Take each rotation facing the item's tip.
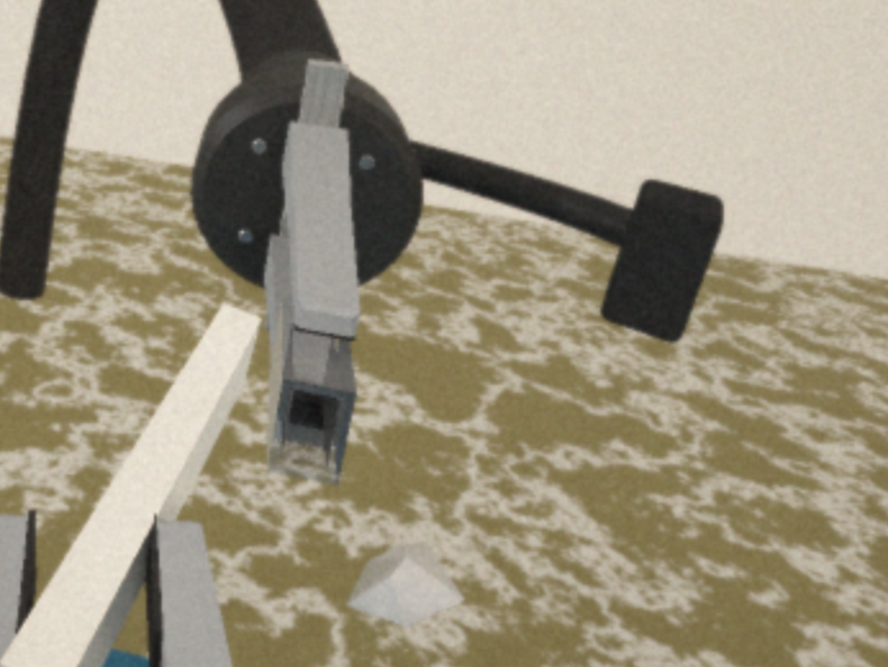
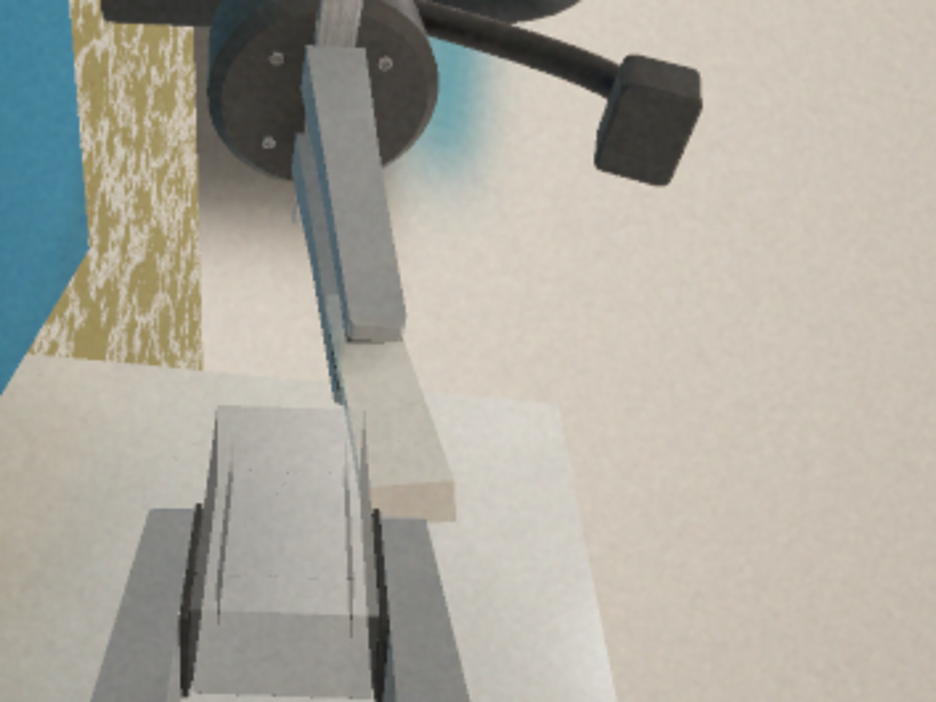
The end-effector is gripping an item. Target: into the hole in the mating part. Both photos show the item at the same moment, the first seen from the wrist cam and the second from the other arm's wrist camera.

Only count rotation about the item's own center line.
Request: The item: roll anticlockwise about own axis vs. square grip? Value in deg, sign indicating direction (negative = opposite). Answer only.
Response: +8.6
